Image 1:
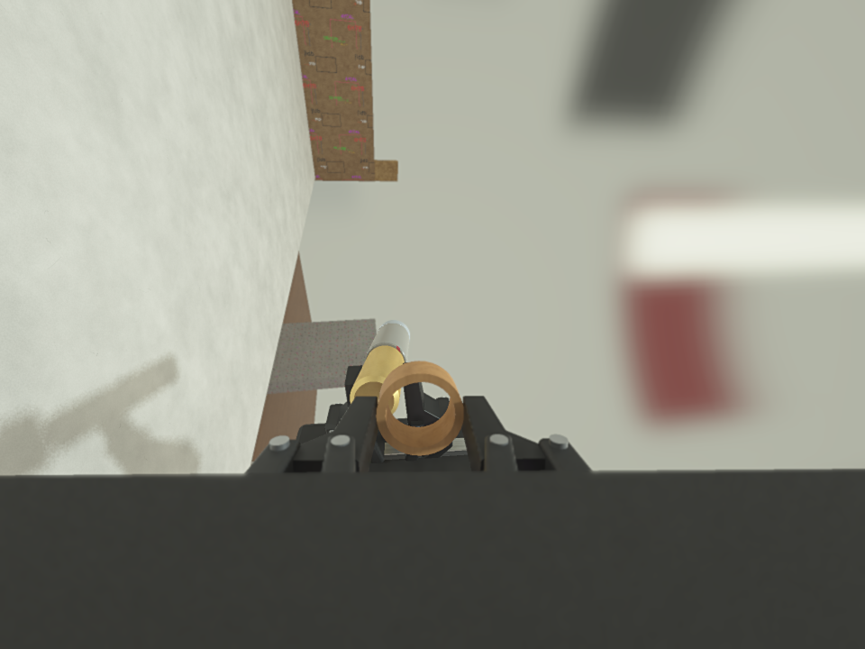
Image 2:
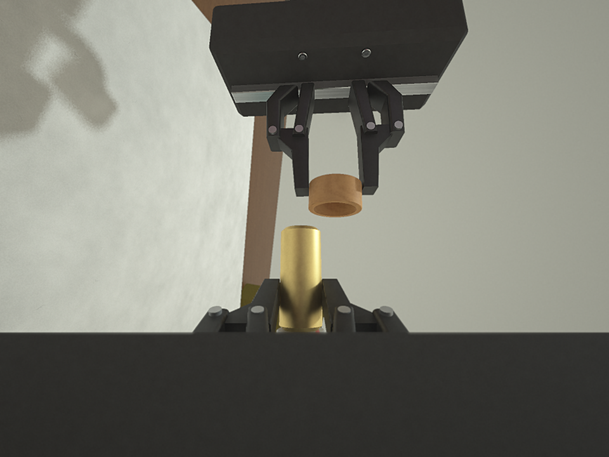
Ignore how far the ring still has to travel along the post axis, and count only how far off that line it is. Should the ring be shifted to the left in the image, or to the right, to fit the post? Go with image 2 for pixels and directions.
It should be shifted to the left.
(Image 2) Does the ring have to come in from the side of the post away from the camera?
Yes
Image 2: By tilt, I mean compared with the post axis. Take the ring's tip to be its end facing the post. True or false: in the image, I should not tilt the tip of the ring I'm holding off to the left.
True
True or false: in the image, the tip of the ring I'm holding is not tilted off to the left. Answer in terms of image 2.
False
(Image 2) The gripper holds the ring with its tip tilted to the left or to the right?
The tip is tilted to the left.
